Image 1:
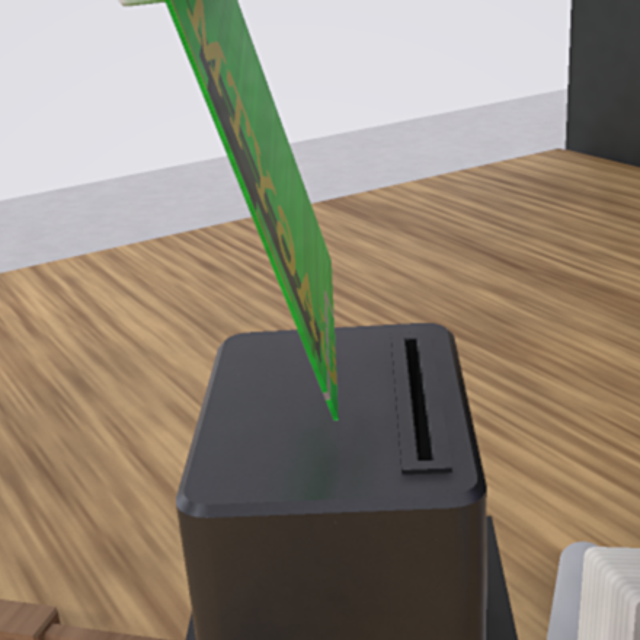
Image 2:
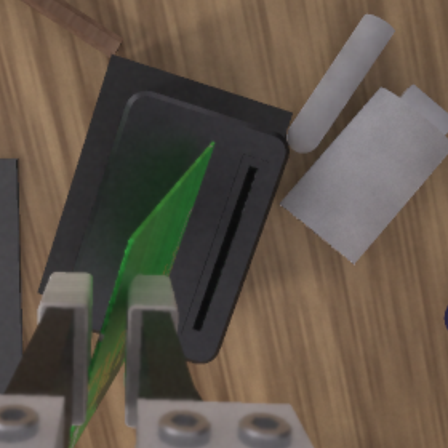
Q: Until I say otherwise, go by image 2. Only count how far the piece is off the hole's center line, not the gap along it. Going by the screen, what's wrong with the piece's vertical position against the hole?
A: It's high
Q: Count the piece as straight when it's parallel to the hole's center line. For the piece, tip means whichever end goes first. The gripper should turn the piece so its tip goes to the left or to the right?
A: So the tip goes to the left.
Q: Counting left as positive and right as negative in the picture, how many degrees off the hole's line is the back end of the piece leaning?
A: 17°
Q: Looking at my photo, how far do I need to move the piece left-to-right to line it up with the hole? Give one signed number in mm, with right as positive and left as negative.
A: +14 mm
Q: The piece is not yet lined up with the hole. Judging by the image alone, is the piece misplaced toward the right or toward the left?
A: Toward the left
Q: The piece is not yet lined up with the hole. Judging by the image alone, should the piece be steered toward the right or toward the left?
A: Toward the right
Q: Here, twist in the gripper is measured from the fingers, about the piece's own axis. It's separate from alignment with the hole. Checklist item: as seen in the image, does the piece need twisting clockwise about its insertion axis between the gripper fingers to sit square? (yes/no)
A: No
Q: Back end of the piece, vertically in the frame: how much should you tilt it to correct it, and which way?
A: 8°, up
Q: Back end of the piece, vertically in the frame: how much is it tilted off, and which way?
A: 8°, down
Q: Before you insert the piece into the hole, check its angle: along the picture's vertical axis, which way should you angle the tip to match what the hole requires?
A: Down
